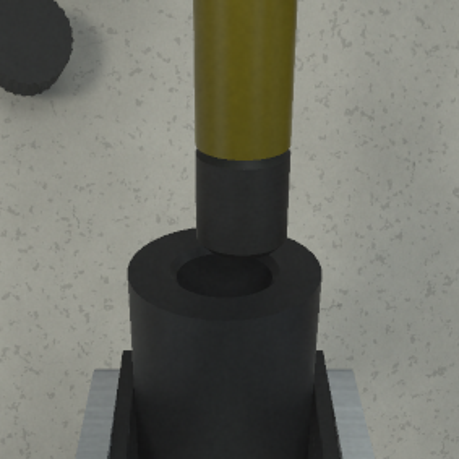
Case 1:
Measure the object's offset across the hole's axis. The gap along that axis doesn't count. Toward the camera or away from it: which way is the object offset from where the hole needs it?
Away
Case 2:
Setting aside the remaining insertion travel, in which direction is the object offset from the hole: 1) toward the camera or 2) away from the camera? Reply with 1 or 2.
2
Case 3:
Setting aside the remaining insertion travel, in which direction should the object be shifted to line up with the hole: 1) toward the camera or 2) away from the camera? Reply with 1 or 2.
1
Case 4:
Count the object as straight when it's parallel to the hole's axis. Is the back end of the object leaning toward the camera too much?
No
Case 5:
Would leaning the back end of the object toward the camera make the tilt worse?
No
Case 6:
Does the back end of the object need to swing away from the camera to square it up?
No
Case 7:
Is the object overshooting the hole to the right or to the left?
right
